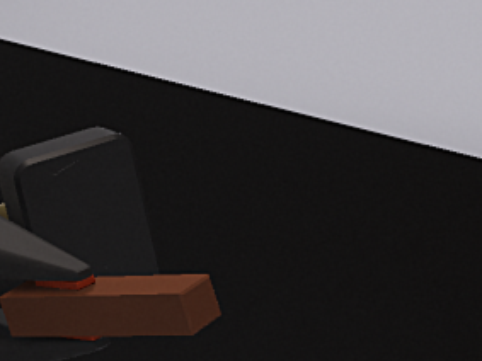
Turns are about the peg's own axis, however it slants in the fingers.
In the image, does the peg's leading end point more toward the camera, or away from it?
Toward
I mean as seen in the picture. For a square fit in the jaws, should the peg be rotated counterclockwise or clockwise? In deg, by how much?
Clockwise, 4°
